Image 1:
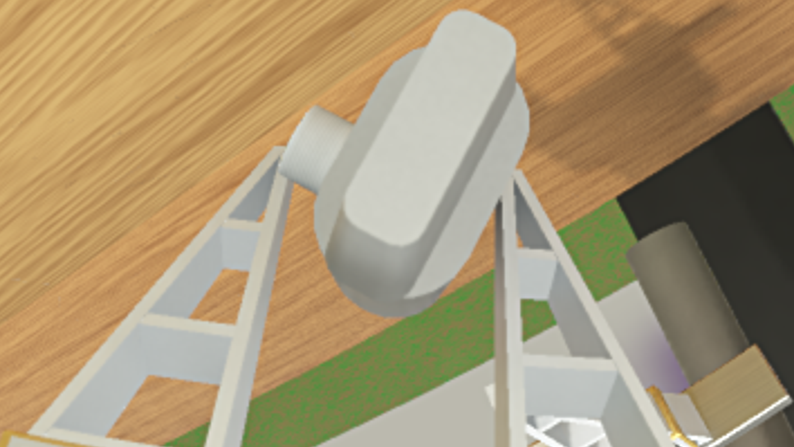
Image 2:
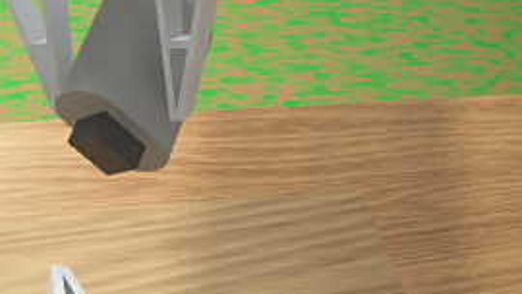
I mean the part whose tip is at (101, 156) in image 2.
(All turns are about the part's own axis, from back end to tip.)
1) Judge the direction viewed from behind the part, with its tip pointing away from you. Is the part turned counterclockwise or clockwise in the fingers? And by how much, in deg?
23 degrees clockwise

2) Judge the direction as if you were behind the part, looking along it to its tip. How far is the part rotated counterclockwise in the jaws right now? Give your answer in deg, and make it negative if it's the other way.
-23

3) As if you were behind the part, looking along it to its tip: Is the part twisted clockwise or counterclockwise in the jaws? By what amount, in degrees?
23 degrees clockwise
